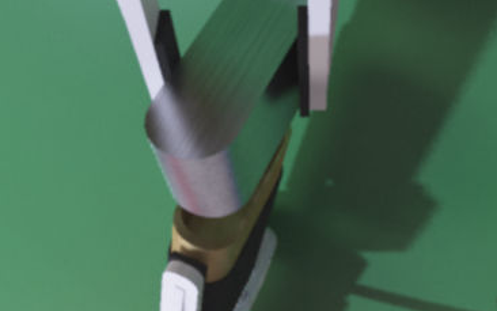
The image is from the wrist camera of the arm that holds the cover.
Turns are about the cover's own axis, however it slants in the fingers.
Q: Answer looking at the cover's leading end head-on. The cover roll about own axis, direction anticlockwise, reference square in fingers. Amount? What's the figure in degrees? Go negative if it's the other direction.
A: 25
